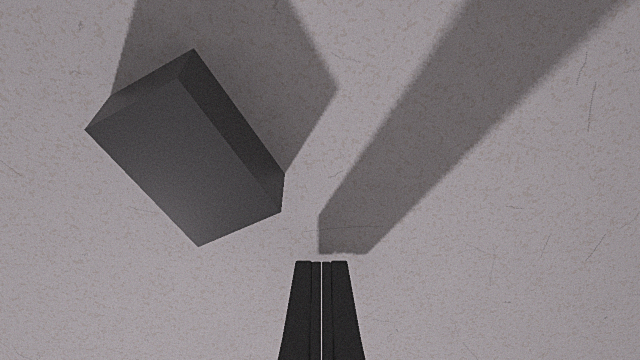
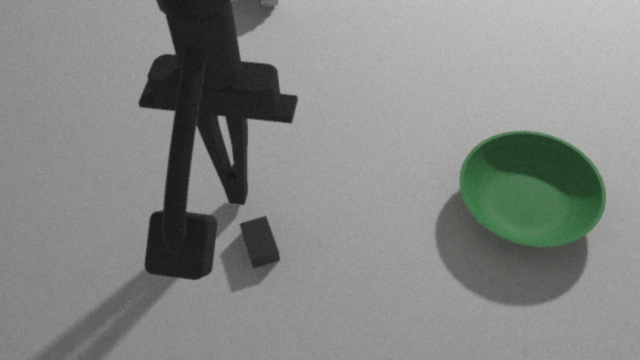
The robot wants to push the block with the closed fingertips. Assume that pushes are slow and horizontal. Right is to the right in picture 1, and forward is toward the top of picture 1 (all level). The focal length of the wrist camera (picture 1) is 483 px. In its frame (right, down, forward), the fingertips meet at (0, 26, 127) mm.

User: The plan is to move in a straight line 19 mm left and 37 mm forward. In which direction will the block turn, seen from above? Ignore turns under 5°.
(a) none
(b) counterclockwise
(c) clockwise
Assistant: b

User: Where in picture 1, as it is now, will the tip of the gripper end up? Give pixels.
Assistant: (233, 164)

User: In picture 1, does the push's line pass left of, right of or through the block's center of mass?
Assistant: Right of it
